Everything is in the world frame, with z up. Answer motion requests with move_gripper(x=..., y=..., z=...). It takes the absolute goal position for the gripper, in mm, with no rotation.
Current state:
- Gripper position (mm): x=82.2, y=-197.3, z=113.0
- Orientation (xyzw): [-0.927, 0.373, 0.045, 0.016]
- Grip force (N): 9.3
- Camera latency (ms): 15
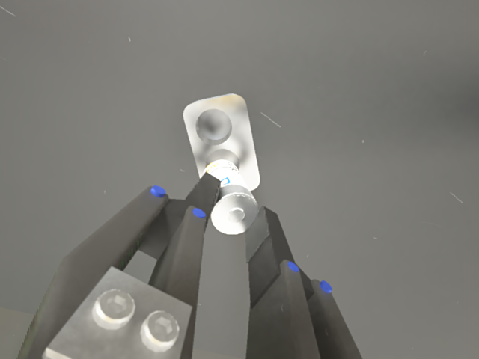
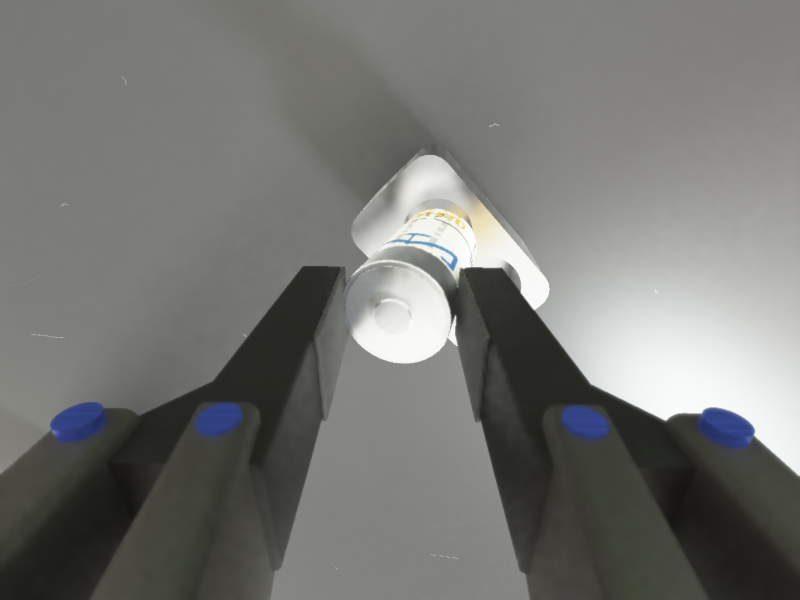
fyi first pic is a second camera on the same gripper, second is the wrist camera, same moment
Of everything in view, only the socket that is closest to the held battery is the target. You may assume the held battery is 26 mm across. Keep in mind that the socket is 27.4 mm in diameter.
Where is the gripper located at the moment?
x=82.2, y=-197.3, z=113.0

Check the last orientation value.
[-0.927, 0.373, 0.045, 0.016]
